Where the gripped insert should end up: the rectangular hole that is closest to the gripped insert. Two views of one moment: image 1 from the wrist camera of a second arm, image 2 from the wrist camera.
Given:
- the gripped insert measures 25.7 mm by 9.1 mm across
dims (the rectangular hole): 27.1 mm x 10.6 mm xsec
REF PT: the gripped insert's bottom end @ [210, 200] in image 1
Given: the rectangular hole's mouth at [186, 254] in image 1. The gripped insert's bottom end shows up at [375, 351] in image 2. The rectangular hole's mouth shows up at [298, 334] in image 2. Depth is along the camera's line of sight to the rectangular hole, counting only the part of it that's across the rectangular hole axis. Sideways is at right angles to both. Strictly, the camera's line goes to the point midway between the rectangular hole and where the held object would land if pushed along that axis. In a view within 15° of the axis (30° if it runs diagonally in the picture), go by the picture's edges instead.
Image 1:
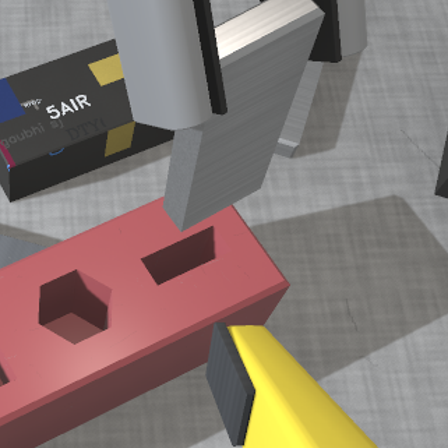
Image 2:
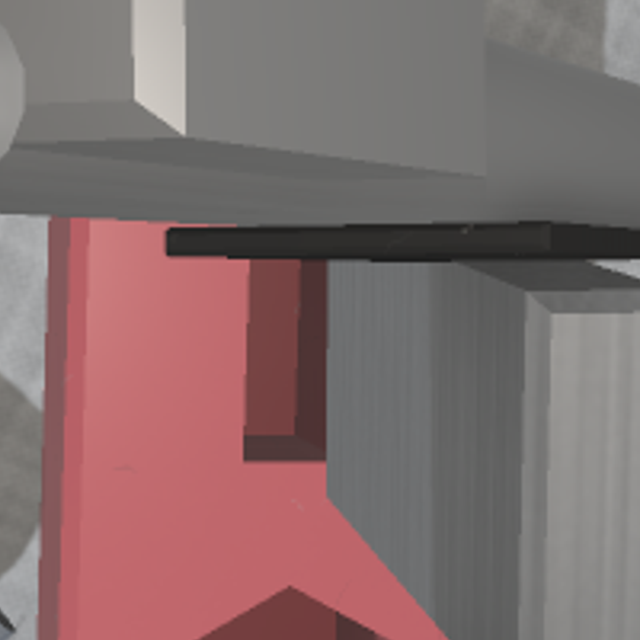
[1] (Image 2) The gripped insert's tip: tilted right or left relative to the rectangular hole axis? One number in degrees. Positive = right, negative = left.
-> 0
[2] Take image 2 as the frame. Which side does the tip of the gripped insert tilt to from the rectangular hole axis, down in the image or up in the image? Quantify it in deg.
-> up, 5°
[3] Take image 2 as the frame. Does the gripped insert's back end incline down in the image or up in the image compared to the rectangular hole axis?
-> down
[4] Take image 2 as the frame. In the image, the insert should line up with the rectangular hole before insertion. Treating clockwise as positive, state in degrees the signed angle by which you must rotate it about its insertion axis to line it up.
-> +2°
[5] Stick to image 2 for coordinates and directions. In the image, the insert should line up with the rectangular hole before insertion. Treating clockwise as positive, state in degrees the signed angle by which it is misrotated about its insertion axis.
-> -2°
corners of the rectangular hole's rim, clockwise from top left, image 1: [140, 258], [213, 225], [231, 250], [157, 285]
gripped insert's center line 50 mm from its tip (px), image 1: [244, 73]
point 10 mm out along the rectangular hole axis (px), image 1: [192, 237]
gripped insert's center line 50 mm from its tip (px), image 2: [531, 460]
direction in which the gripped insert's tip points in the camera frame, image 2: [-0.39, -0.13, 0.91]
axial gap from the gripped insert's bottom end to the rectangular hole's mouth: 31.6 mm
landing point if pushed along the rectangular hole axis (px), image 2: [312, 334]
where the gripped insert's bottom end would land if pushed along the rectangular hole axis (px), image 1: [188, 258]
